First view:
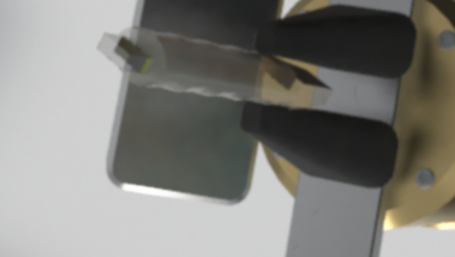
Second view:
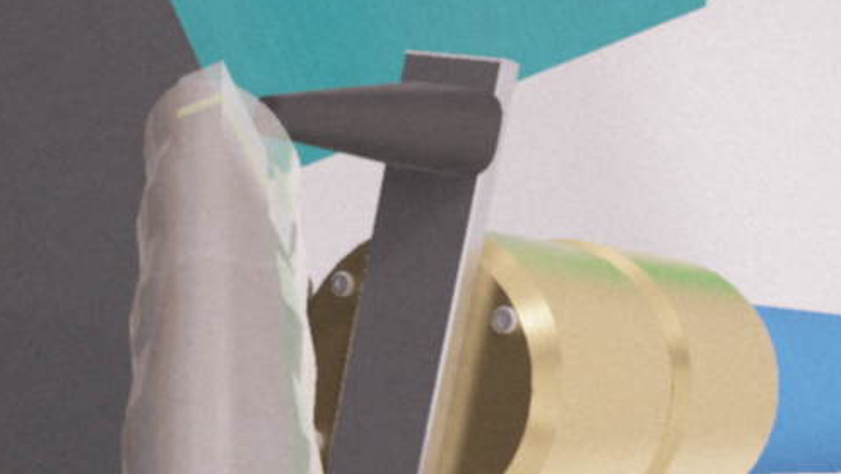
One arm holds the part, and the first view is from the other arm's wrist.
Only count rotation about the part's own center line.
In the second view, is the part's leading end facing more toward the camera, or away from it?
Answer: away
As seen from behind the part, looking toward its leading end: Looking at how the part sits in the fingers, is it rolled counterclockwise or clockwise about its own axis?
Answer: counterclockwise
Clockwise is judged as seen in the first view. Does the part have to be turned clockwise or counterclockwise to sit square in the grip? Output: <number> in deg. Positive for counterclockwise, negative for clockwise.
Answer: 24
